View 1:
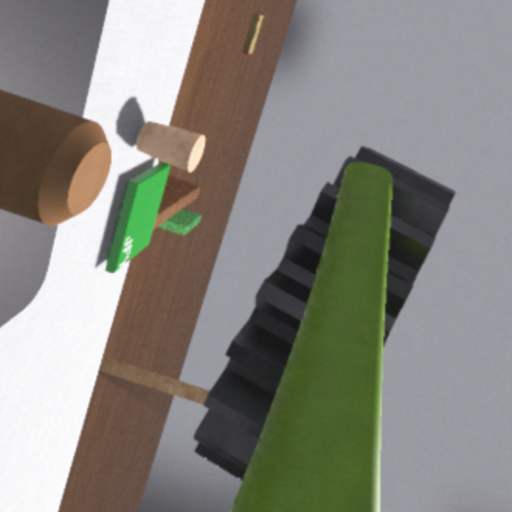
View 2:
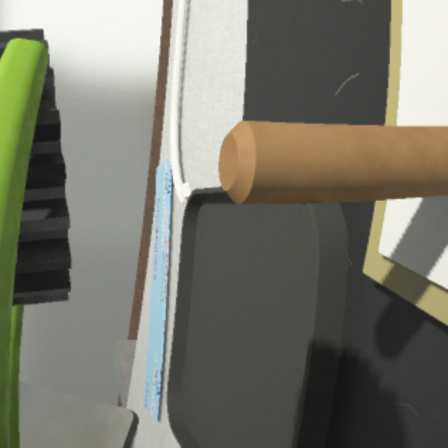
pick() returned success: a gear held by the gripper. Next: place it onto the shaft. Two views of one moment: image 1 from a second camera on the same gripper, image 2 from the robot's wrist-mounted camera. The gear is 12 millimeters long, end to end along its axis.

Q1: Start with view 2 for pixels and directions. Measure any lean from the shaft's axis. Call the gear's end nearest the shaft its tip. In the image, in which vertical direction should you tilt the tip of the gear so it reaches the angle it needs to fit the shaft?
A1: Down

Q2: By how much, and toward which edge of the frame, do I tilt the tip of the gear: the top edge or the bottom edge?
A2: 10° toward the bottom edge

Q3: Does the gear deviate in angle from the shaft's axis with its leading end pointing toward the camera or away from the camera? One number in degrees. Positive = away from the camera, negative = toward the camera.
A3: 5

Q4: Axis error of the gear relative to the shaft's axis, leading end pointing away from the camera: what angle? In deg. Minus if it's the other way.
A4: 5

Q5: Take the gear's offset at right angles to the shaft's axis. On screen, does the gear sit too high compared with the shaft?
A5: No

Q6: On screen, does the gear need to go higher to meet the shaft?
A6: Yes

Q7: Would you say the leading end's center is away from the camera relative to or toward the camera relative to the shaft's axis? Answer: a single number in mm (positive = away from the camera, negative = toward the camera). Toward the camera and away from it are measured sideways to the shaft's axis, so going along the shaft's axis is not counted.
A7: -4.1

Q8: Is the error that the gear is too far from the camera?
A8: No
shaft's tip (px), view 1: [91, 178]
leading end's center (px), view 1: [294, 289]
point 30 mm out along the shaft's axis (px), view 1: [335, 260]
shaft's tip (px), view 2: [227, 161]
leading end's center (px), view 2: [50, 164]
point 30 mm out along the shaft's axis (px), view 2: [28, 148]
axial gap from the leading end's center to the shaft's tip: 26.5 mm
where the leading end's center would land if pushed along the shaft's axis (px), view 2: [236, 175]
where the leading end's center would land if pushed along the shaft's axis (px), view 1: [75, 216]
